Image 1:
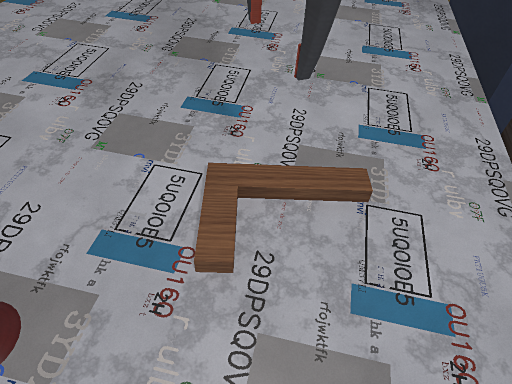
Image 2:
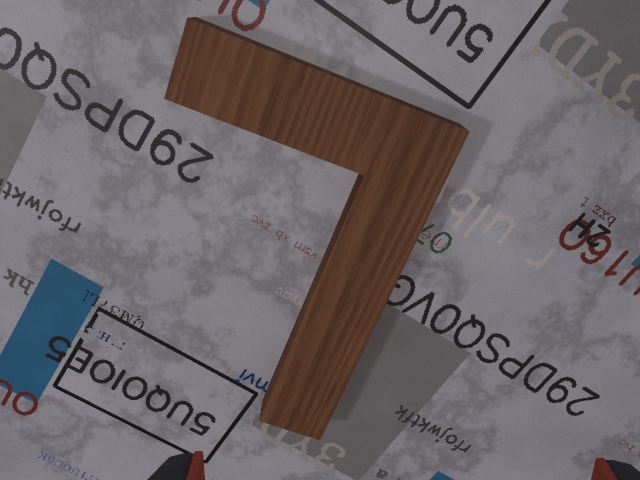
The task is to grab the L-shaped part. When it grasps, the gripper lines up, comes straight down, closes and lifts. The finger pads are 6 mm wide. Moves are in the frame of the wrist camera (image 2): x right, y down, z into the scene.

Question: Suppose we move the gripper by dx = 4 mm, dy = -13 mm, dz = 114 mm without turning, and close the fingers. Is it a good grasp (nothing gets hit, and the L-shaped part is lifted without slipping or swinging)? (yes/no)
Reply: yes

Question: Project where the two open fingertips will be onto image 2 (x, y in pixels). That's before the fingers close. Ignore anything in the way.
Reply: (278, 307) and (456, 310)

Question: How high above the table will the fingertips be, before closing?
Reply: 8 mm

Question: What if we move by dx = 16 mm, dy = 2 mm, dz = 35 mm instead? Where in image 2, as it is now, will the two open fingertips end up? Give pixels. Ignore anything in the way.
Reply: (305, 415) and (589, 419)
